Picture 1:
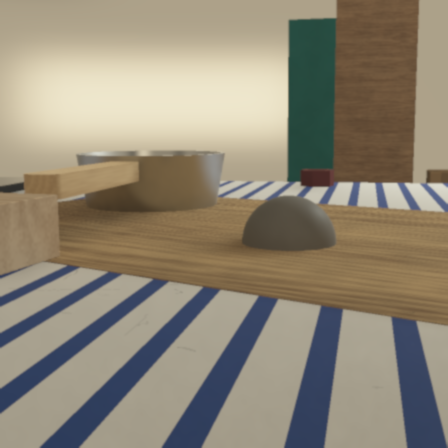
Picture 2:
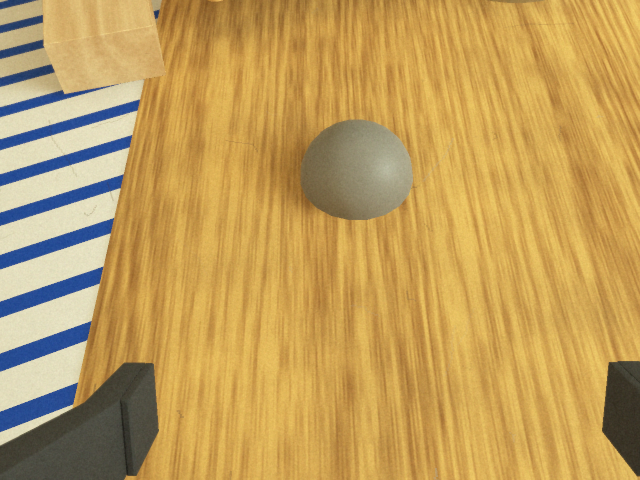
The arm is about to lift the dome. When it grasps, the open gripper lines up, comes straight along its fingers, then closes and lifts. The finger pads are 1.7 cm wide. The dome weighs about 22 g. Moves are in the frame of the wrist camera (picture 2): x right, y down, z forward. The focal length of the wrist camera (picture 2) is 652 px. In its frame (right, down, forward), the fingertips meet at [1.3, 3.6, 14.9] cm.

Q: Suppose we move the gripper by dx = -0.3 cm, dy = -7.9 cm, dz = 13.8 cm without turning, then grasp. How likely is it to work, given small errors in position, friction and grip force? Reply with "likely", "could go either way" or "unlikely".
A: could go either way

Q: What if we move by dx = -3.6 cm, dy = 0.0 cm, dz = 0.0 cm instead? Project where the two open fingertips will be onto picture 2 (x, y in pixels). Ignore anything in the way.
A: [1, 397] and [446, 396]

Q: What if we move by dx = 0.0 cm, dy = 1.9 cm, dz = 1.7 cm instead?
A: [173, 455] and [575, 455]

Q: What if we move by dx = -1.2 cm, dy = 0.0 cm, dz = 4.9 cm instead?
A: [157, 358] and [493, 357]
